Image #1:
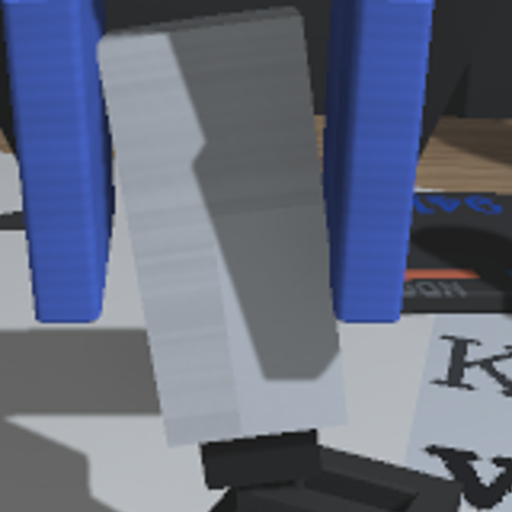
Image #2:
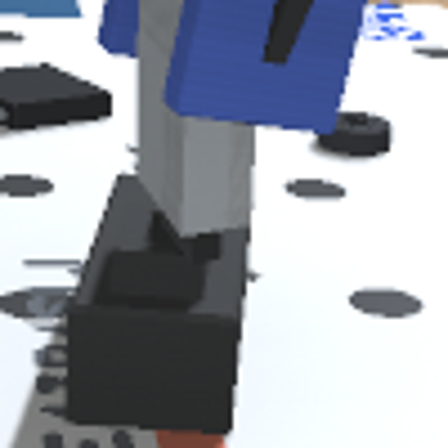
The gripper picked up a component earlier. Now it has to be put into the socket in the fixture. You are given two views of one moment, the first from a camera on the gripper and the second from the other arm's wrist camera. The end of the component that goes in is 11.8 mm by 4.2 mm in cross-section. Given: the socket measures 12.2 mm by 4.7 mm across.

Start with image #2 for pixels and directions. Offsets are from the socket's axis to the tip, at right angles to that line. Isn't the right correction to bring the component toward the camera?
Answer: No
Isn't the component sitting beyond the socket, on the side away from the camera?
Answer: No
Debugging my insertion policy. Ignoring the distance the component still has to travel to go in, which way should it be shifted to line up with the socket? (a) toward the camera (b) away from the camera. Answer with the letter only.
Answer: b
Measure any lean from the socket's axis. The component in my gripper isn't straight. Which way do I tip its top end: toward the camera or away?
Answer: Away from the camera.
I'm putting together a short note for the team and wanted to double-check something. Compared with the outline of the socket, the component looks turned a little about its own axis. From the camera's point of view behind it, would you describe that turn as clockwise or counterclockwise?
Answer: Counterclockwise
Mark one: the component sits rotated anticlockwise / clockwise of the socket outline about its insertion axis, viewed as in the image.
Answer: anticlockwise
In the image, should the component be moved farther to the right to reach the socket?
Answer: No
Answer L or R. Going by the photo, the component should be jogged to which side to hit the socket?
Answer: L
